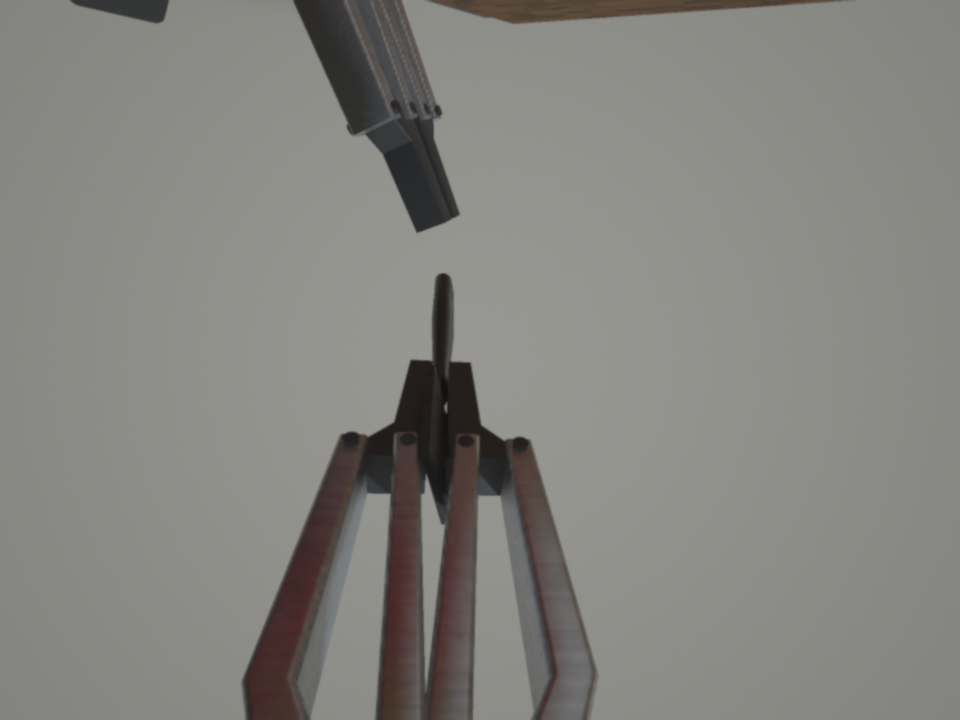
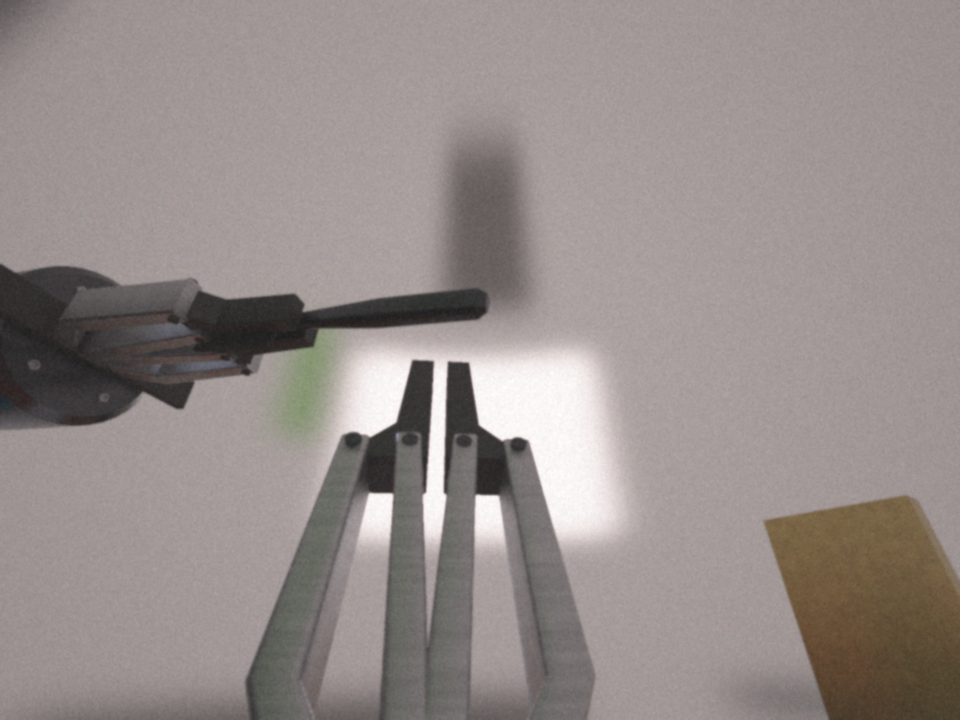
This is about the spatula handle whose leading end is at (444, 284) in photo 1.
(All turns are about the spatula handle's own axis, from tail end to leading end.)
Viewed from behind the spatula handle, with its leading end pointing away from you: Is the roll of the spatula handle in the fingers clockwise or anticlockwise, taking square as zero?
anticlockwise

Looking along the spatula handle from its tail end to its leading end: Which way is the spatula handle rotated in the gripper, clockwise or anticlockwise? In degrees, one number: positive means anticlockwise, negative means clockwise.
13

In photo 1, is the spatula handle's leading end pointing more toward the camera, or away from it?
away

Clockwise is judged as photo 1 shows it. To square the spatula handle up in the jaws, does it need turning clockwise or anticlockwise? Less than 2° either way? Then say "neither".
clockwise
